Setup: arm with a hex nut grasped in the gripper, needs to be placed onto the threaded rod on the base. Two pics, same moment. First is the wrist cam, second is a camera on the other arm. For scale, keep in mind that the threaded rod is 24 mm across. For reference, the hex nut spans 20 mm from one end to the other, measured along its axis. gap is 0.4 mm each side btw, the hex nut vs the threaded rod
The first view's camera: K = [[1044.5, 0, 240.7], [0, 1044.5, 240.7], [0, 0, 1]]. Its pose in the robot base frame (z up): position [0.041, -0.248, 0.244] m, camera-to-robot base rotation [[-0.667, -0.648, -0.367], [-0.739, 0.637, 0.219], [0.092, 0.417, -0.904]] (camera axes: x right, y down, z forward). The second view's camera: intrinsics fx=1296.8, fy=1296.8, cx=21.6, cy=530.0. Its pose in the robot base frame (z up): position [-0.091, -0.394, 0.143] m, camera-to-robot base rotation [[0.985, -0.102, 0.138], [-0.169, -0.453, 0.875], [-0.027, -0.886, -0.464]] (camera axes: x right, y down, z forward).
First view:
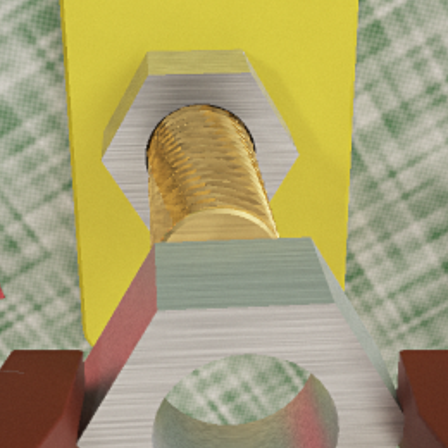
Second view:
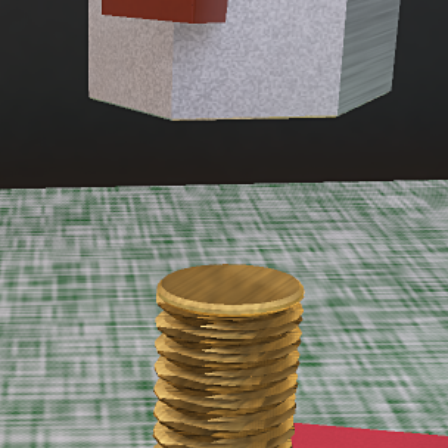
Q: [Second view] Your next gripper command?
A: It's lined up and straight, so push it straight on.
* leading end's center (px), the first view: (233, 355)
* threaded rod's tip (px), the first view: (219, 270)
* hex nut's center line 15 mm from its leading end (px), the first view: (242, 412)
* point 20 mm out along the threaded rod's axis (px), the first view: (228, 327)
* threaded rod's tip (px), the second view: (230, 283)
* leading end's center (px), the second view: (239, 95)
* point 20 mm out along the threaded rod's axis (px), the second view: (236, 154)
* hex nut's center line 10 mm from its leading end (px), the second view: (242, 23)
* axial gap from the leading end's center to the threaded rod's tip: 2.85 cm
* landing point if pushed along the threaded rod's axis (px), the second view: (229, 283)
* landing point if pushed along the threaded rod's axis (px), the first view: (219, 271)
